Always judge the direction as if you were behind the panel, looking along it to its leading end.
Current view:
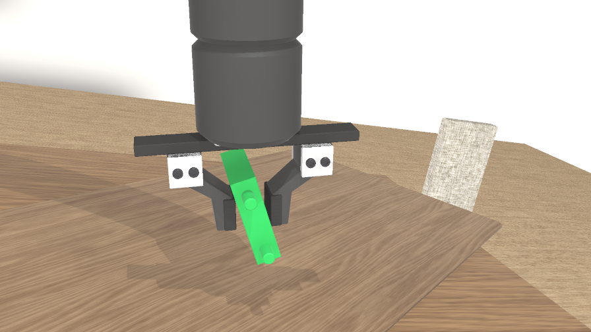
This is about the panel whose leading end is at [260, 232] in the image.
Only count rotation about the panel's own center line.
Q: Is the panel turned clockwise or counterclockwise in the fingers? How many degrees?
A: 15 degrees clockwise
